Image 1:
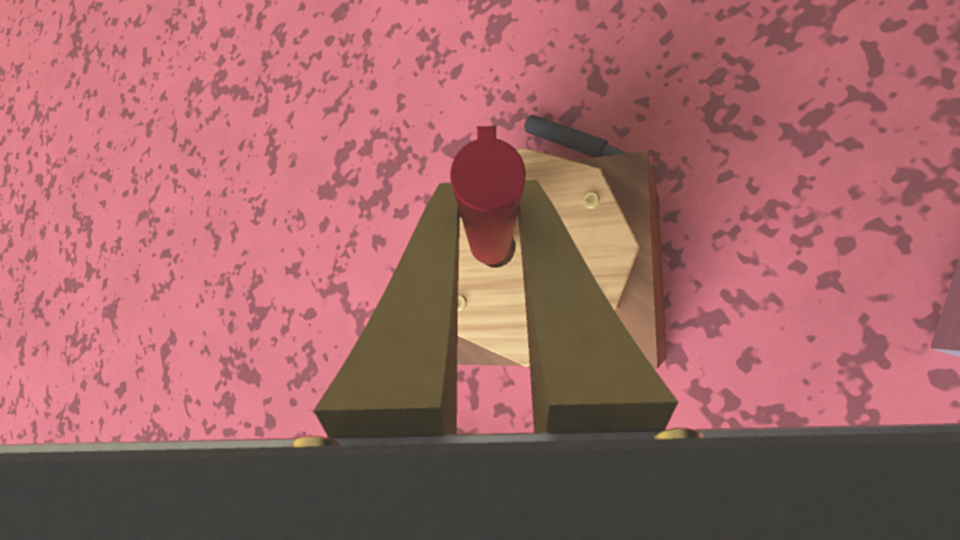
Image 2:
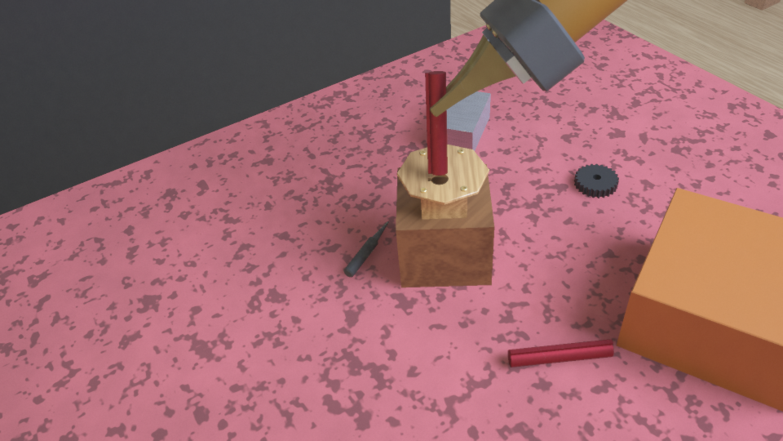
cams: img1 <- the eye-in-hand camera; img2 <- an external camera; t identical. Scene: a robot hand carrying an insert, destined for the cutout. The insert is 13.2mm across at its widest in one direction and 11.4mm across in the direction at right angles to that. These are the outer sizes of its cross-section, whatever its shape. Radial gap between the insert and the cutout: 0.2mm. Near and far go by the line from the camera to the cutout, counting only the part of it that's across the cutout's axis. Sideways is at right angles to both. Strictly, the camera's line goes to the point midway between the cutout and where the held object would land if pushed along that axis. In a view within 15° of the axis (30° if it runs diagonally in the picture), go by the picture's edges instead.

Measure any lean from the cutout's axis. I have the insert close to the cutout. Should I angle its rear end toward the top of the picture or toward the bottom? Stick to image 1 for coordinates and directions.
Bottom
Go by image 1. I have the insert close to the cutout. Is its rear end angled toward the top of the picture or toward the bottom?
Top
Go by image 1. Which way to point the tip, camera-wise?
Toward the camera.
